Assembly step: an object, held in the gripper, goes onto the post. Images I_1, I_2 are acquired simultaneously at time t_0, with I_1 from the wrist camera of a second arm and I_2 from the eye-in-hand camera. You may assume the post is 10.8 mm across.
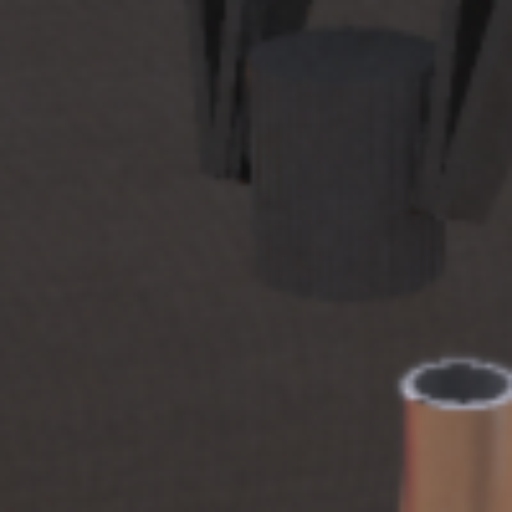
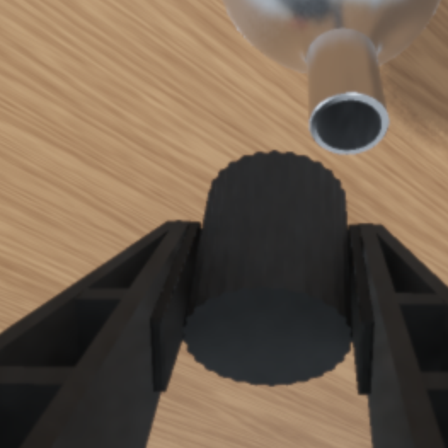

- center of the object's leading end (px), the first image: (350, 268)
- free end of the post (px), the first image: (461, 383)

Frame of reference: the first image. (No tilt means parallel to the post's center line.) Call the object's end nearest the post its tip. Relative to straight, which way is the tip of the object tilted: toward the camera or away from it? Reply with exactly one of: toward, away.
toward
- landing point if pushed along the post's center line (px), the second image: (278, 146)
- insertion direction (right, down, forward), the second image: [-0.03, -0.61, 0.79]
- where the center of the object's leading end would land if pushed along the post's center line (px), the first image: (349, 376)
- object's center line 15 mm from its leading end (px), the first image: (346, 104)

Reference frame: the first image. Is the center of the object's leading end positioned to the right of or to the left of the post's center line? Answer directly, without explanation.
left

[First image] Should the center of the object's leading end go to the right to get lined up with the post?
yes
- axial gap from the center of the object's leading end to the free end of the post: 10.4 mm

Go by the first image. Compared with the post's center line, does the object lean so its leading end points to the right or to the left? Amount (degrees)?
right, 1 degree
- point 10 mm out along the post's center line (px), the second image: (354, 178)
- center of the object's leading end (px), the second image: (277, 202)
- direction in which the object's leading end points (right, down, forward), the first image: [0.01, 0.87, 0.50]
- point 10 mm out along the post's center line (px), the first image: (463, 279)

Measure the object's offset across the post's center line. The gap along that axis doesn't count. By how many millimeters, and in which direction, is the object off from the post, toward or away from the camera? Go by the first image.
1.4 mm away from the camera

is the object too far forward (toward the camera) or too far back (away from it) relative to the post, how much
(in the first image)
too far back, 1.4 mm
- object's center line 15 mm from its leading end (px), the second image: (270, 304)
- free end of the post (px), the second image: (349, 125)

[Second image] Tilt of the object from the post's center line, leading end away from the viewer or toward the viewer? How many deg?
away, 1 degree
